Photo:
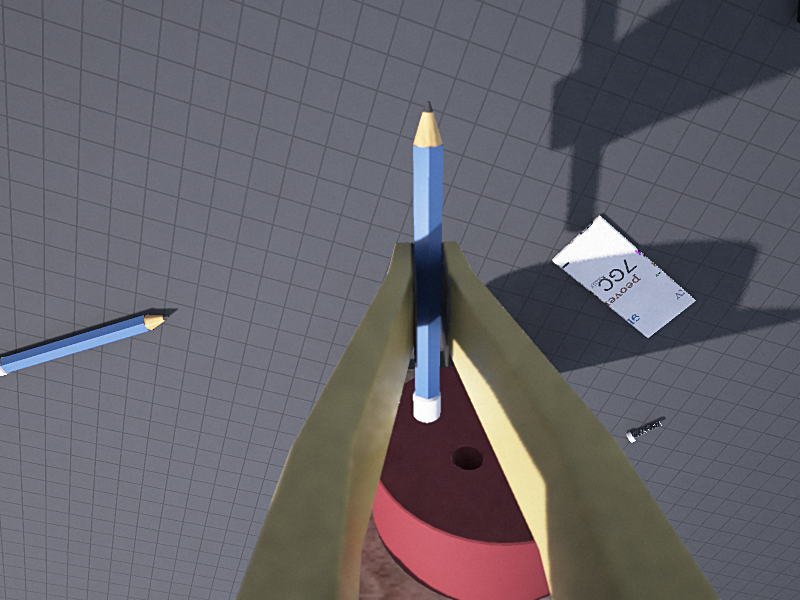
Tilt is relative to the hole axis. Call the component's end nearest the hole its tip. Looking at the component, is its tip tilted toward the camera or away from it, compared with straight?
toward
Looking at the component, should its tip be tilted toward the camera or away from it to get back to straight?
away
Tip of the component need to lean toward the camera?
No
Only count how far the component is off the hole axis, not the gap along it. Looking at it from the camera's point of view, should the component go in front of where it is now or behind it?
front
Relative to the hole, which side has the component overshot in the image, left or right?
Left
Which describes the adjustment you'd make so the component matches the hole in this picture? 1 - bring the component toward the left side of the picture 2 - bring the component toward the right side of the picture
2
